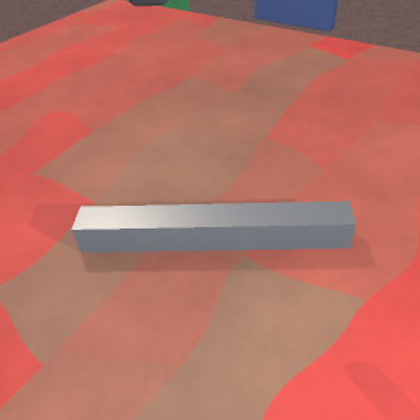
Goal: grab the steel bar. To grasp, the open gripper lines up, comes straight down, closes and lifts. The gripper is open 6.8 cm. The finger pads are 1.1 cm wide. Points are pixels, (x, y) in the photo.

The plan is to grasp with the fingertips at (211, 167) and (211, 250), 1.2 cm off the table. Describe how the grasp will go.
It's held firmly, and lifts cleanly.
